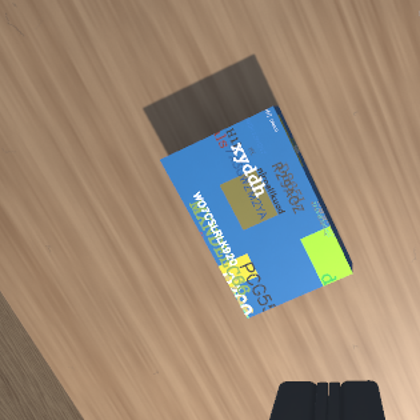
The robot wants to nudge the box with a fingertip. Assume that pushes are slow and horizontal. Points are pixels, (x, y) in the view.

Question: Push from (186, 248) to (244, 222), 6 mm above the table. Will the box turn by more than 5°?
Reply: No.
